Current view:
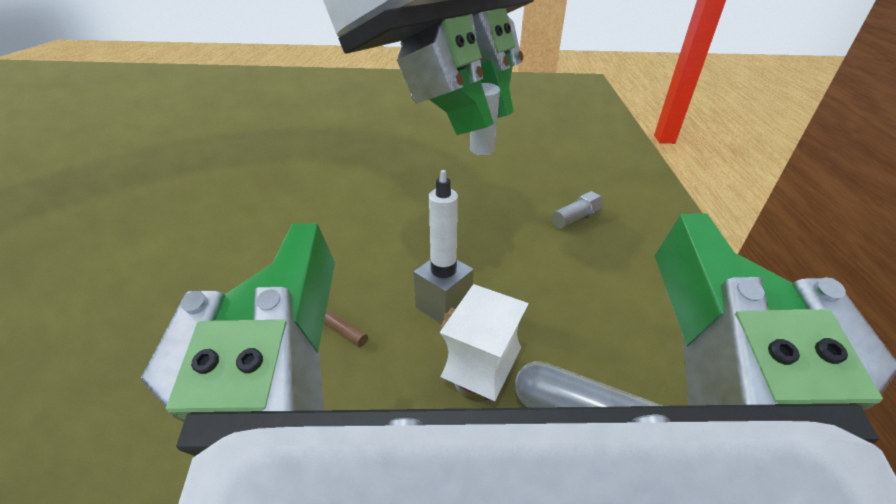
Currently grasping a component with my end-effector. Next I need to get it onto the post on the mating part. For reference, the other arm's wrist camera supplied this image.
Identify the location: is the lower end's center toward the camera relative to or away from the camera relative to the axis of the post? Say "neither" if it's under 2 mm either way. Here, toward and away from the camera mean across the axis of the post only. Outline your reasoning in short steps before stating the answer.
Lower end at (482, 148), post at (443, 171)
Gap along the axis ≈ 2.1 mm
Pushed straight on, it lands at (481, 152)
Its miss has a component of 19.2 px away from the camera
Scale that way ≈ 0.97 px/mm
Offset = 19.2 / 0.97 = 19.8 mm
Final answer: away

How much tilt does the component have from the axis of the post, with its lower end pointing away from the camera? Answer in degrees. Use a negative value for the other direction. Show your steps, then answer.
If it were straight, the component would be seen about 65° from end-on
It's seen about 58° from end-on
Its rear end leans 65 - 58 = 7° toward the camera, so its lower end points away from the camera
Final answer: 7

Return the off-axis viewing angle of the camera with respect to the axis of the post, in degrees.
62°

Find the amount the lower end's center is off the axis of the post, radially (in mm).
26.8 mm
